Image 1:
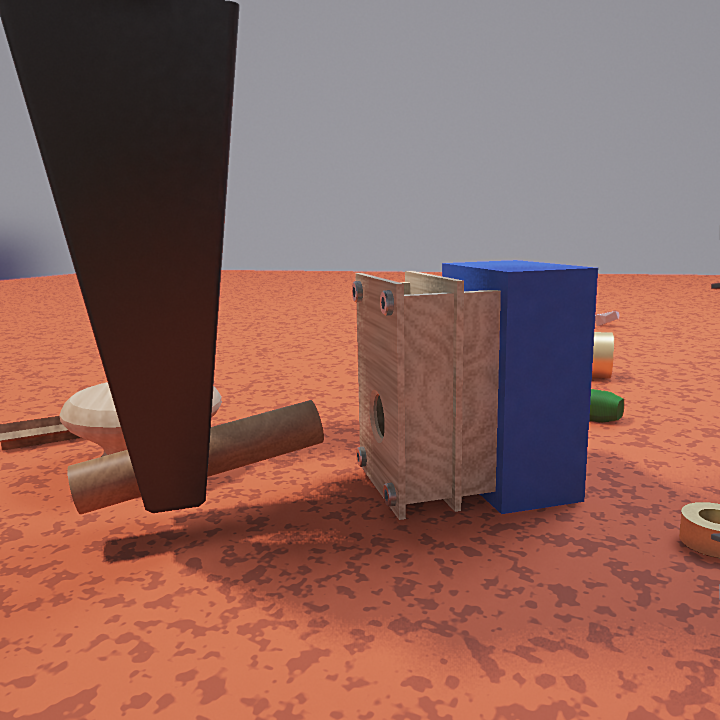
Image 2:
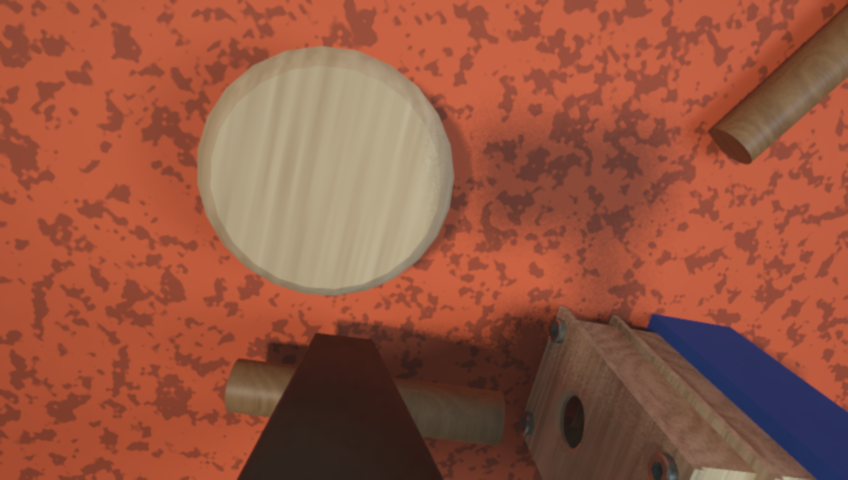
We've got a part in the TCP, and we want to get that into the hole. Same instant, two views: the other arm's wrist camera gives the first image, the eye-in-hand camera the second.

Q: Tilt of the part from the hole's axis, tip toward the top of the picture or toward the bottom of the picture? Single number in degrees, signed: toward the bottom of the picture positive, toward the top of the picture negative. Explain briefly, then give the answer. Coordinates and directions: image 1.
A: Tip at (316, 421)
50 mm back along its center line: (143, 470)
If it were straight, that would be at (139, 439)
The difference has a component of 31.1 px toward the bottom of the picture
At about 3.65 px/mm, that's 31.1 / 3.65 = 8.5 mm
Its tail end leans asin(8.5 / 50) = 10° that way, so its tip points toward the top of the picture
So: -10
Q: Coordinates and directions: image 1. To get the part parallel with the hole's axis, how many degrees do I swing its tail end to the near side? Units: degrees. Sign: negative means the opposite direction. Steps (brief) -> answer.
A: If it were straight, the part would be seen about 80° from end-on
It's seen about 78° from end-on
Its tail end leans 80 - 78 = 2° to the near side, so its tip points to the far side
So: -2
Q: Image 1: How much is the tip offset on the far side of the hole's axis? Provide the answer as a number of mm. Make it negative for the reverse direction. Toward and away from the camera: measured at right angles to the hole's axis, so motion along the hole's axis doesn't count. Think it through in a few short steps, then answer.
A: Image 1: tip at (316, 421), hole at (376, 416)
Image 2: tip at (499, 418), hole at (568, 420)
Let g be the gap along the axis, d the offset away from image 1's camera, and s the offset downward in image 1
s ≈ -0.4 mm
In image 1 it looks 18.1 mm out along the axis: 0.96 g + 0.26 d = 18.1
In image 2 it looks 1.6 mm across the axis (down is positive): -0.96 d - 0.27 s = 1.6
Solving: g = 19.3 mm, d = -1.6 mm
So: -1.6
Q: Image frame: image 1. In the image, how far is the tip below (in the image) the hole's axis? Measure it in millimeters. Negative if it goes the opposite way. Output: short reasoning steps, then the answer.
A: Tip at (316, 421), hole at (376, 416)
Gap along the axis ≈ 19.2 mm
Pushed straight in, it lands at (377, 414)
Its miss has a component of 1.2 px toward the top of the picture
Scale that way ≈ 3.27 px/mm
Offset = 1.2 / 3.27 = 0.4 mm
So: -0.4
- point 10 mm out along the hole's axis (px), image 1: (345, 419)
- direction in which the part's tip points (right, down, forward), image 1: [0.92, -0.24, 0.30]
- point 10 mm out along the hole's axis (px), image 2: (533, 416)
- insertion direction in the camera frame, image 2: [0.97, 0.18, 0.19]
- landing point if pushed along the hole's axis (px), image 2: (568, 427)
